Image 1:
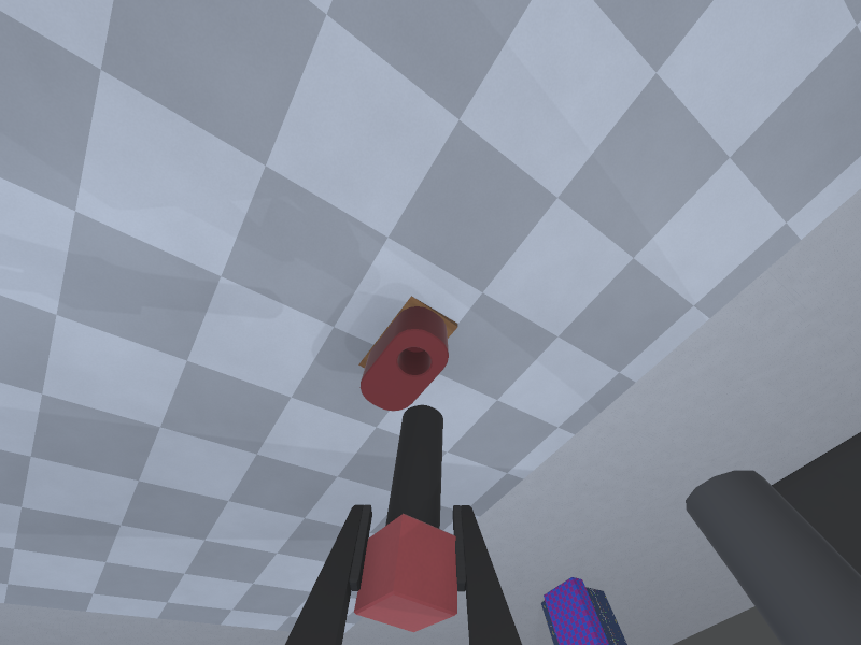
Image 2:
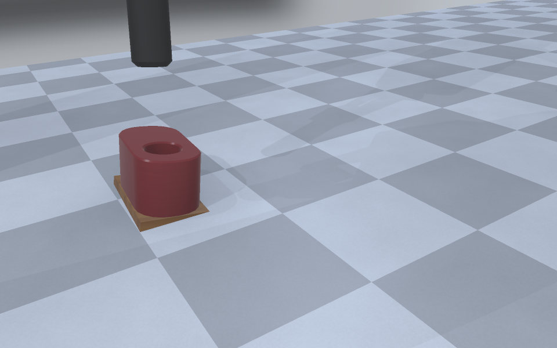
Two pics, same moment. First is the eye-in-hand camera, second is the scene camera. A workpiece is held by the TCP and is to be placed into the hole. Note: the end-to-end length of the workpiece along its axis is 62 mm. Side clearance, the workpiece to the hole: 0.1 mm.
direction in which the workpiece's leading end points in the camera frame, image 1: [0.06, -0.56, 0.83]
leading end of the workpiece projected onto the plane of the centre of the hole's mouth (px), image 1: (425, 363)
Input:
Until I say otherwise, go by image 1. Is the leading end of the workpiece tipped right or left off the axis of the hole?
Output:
right
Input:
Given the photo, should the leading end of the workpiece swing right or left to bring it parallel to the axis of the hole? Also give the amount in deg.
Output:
left, 2°
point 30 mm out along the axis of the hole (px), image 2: (162, 78)
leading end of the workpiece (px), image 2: (152, 66)
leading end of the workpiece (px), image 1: (423, 415)
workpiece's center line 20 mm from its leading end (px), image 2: (148, 12)
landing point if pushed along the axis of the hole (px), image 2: (153, 150)
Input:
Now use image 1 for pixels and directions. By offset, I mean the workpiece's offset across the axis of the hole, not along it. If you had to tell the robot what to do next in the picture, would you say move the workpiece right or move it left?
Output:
I'd say move it left.
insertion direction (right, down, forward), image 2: [-0.09, 0.93, 0.37]
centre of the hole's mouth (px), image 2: (162, 147)
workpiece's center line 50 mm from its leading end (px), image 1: (409, 561)
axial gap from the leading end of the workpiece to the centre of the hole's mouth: 35.2 mm
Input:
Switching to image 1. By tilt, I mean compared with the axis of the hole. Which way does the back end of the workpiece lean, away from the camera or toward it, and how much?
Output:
Away from the camera, 7 degrees.
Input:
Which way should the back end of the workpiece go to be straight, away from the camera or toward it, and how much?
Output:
Toward the camera, 7 degrees.
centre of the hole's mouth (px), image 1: (414, 362)
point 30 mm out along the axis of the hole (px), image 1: (410, 404)
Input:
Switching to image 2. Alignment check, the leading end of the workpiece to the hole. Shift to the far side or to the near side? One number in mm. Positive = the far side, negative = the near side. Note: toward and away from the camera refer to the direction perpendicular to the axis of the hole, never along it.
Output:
3.5
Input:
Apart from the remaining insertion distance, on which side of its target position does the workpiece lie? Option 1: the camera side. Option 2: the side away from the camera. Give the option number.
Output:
1
